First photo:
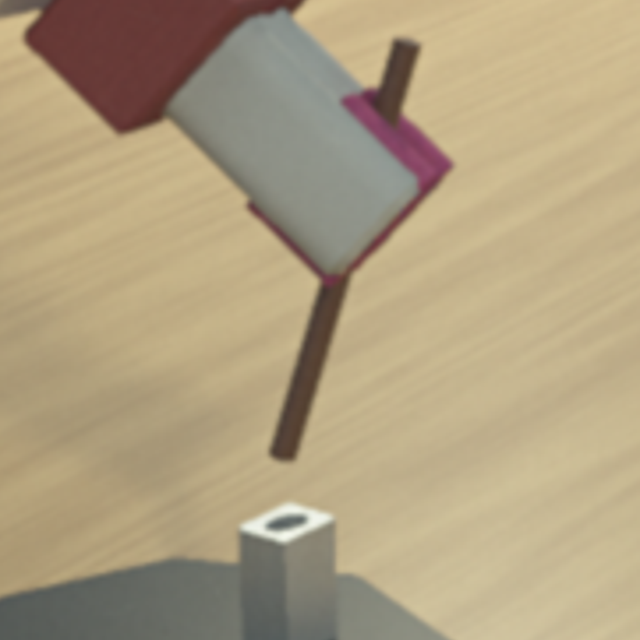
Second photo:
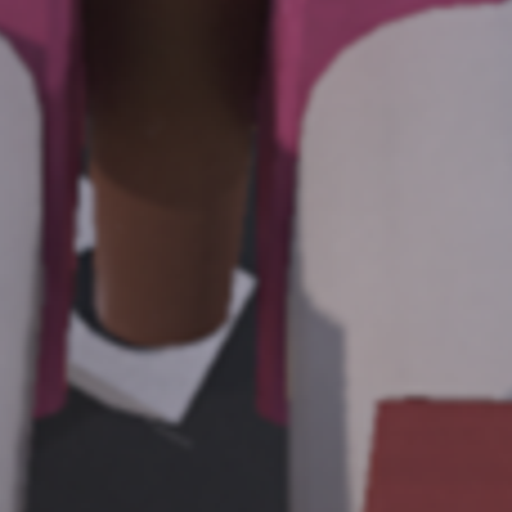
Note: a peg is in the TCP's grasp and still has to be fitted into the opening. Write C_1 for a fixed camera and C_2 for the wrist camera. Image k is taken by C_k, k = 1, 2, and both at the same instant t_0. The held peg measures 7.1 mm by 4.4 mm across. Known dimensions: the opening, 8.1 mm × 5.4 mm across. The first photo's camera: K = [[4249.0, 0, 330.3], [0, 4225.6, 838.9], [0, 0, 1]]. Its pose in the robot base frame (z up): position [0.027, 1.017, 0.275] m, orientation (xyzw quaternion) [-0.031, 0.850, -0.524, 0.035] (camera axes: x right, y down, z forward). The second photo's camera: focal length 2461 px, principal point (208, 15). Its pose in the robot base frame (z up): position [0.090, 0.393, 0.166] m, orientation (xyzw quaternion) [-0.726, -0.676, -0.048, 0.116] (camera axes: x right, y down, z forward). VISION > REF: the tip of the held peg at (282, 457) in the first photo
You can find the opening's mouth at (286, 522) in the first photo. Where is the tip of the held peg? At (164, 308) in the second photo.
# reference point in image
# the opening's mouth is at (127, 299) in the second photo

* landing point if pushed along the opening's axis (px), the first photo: (284, 522)
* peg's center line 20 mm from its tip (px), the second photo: (168, 188)

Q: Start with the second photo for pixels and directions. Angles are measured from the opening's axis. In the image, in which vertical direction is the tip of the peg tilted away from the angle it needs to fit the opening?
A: Down

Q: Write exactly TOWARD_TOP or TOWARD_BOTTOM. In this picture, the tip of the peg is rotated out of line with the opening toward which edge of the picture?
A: TOWARD_BOTTOM

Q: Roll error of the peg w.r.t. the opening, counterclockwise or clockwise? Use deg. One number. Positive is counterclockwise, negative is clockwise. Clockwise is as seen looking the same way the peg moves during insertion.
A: 26

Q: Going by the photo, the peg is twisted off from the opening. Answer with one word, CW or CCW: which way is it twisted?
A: CCW
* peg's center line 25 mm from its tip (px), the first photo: (329, 301)
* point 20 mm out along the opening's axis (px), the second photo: (206, 302)
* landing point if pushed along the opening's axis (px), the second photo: (125, 306)
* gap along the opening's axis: 11 mm
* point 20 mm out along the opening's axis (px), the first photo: (282, 399)

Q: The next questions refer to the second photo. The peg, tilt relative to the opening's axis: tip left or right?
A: right

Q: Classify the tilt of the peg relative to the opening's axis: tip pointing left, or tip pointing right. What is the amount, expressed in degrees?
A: 11° right
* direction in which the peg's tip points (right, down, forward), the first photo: [-0.29, 0.91, 0.30]

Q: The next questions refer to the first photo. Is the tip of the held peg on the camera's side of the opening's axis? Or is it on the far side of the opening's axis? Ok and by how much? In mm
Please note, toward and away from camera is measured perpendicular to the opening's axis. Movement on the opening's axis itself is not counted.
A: 0 mm

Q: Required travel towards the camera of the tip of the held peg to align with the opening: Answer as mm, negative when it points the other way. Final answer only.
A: 0

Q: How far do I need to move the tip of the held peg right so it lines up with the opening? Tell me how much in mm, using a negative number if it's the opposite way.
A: 0
